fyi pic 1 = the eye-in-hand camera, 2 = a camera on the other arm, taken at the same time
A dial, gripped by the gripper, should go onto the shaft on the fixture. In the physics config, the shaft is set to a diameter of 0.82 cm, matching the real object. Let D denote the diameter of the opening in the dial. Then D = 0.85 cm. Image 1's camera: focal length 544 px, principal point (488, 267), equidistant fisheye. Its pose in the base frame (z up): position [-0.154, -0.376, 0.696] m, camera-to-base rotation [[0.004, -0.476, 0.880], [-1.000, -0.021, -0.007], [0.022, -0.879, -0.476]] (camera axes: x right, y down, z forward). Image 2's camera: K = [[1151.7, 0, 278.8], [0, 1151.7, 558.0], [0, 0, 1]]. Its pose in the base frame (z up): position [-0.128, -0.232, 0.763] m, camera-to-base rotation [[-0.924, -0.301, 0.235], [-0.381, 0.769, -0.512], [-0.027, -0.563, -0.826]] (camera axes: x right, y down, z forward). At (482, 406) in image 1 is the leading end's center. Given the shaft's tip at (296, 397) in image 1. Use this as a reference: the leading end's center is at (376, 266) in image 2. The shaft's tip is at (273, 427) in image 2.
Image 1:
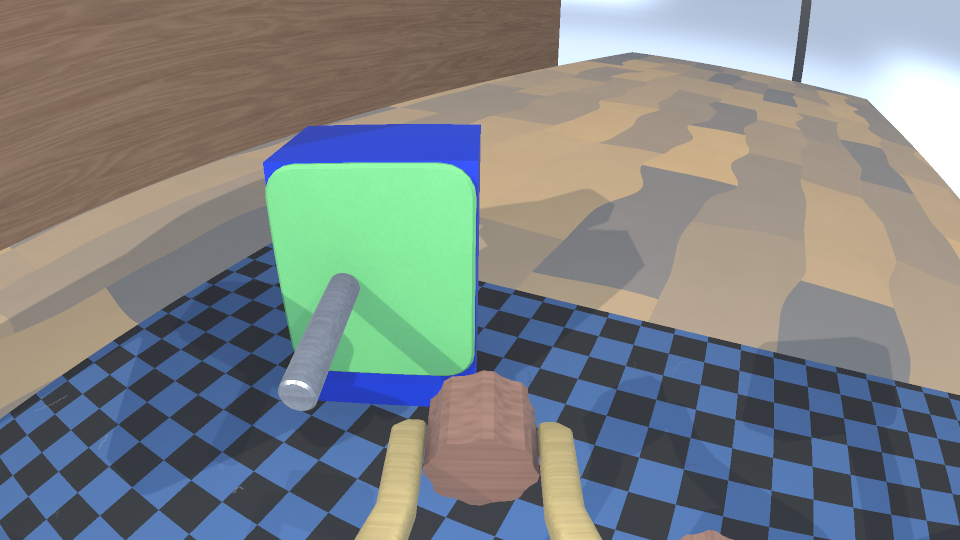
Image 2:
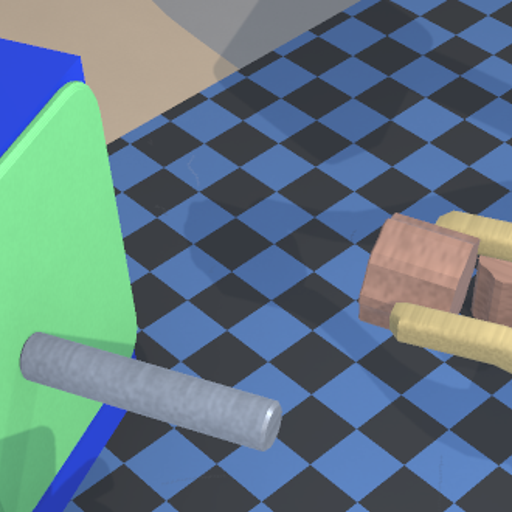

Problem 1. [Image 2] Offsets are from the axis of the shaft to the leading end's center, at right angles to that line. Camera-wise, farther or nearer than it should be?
Farther
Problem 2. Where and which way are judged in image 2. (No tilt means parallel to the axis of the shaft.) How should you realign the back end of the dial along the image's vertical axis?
Tilt it up
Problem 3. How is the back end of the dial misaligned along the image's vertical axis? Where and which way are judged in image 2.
Tilted down
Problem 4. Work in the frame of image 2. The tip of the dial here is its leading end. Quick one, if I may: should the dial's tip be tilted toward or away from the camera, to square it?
Away
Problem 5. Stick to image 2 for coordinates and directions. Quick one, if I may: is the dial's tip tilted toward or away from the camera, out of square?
Toward
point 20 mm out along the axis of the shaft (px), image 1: (265, 474)
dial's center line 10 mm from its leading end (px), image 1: (481, 450)
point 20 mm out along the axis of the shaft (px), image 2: (394, 463)
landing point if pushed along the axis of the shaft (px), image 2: (354, 261)
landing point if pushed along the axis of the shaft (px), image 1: (482, 392)
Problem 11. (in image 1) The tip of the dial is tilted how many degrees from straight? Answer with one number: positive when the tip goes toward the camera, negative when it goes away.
+4°
